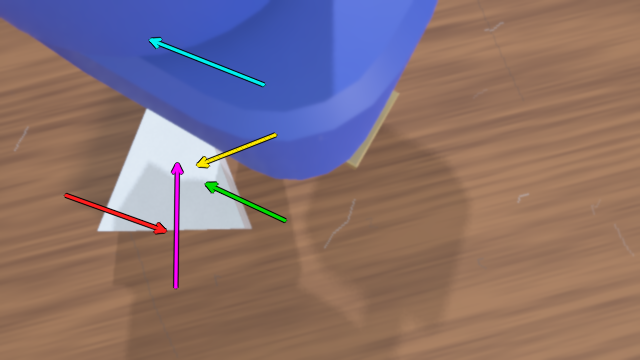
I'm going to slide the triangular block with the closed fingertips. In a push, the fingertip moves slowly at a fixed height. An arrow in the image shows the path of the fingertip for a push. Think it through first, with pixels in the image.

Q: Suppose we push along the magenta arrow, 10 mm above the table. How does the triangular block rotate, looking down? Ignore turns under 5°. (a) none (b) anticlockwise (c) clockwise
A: Center of mass: (179, 168)
Path: (175, 287) to (177, 164)
The line of the push goes through the center of mass.
That leaves almost no lever to turn it.
Answer: a
